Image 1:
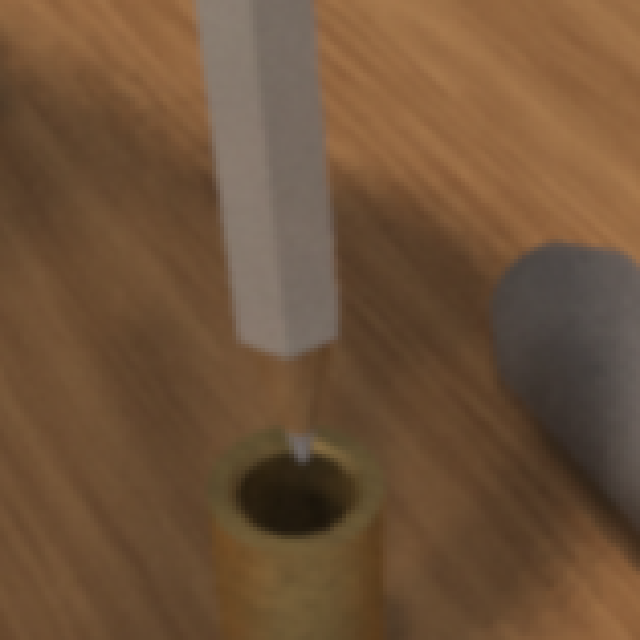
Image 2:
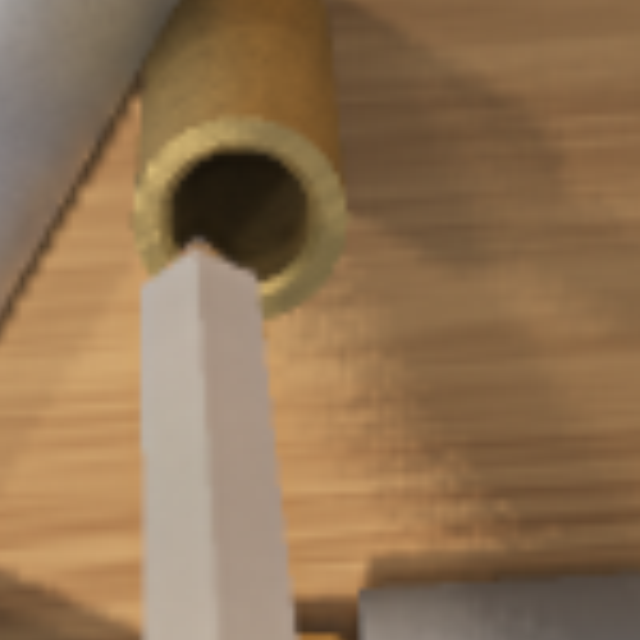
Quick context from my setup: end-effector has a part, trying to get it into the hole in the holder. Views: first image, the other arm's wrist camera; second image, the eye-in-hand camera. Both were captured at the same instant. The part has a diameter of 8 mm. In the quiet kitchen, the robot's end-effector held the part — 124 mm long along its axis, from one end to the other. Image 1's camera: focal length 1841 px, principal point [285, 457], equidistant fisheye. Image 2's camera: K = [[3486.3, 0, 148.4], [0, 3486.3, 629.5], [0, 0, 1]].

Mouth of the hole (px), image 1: [295, 486]
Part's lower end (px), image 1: [303, 457]
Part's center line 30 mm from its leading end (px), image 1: [268, 127]
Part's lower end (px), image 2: [198, 245]
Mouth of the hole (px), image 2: [239, 221]
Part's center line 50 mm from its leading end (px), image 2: [215, 540]
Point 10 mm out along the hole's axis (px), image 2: [240, 272]
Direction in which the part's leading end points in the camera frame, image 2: [0.00, -0.40, 0.92]
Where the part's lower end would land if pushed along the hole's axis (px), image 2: [198, 216]
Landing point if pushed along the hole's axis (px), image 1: [306, 510]

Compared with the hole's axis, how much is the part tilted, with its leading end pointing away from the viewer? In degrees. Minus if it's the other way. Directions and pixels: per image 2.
+1.8

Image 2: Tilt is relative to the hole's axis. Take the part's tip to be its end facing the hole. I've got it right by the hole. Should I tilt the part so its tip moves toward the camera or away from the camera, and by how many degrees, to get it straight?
Tip toward the camera, 1.8°

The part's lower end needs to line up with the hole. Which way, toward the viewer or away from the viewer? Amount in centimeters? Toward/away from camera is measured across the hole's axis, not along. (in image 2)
Away, 0.03 cm

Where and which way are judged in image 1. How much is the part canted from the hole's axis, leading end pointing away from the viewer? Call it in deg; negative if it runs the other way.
-0.7
